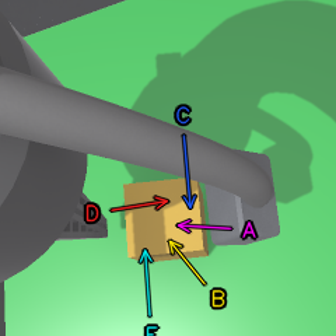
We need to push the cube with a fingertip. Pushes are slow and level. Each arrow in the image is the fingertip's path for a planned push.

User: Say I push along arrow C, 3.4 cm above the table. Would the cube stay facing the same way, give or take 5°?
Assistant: No
